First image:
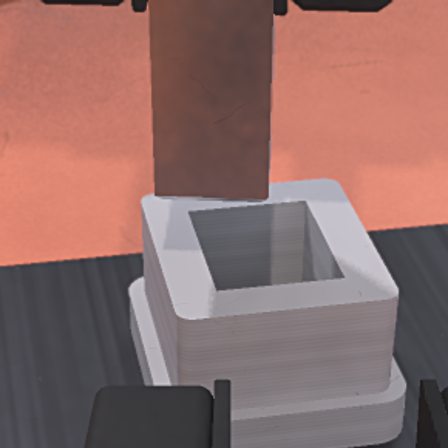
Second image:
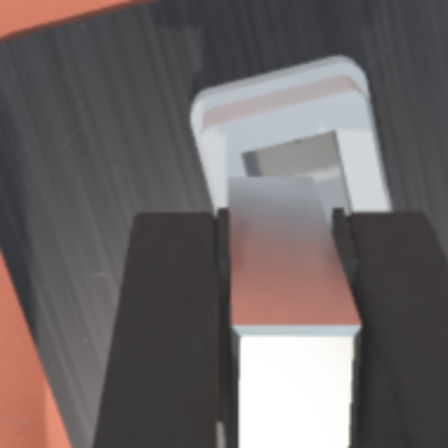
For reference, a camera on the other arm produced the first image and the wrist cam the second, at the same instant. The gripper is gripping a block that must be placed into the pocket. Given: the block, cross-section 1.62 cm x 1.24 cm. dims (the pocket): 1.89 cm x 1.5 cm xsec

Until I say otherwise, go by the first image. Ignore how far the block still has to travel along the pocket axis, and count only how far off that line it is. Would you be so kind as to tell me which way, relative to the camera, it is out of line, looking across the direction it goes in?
Toward the camera
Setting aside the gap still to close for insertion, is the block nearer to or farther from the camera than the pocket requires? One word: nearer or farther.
nearer
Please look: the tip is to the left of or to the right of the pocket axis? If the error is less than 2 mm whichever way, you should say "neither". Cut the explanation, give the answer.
left
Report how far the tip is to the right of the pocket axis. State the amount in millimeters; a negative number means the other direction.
-5.7
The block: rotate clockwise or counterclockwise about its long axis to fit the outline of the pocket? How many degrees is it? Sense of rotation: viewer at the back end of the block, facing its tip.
counterclockwise, 14.3°
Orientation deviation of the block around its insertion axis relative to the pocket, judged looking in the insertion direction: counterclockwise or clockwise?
clockwise
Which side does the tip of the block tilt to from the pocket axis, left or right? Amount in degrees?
0.0°
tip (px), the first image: (215, 170)
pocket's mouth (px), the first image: (263, 243)
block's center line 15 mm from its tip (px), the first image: (215, 42)
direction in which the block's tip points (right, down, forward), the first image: [-0.01, 0.78, 0.63]
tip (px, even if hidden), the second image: (268, 227)
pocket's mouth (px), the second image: (301, 197)
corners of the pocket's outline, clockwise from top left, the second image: (240, 153), (335, 129), (359, 241), (268, 262)
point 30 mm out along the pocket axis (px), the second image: (320, 269)
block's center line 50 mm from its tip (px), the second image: (293, 394)
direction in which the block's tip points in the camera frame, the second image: [0.00, -0.37, 0.93]
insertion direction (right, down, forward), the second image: [0.00, -0.37, 0.93]
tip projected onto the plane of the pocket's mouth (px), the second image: (265, 206)
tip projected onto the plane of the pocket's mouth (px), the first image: (215, 247)
